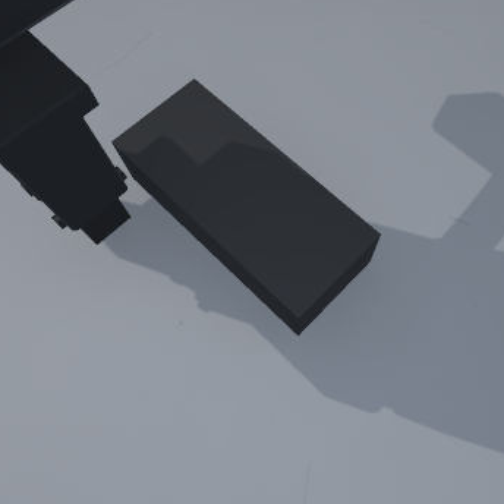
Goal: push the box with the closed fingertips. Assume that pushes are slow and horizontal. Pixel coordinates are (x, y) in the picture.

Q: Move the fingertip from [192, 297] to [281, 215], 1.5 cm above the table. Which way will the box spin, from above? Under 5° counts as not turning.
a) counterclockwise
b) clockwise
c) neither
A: a
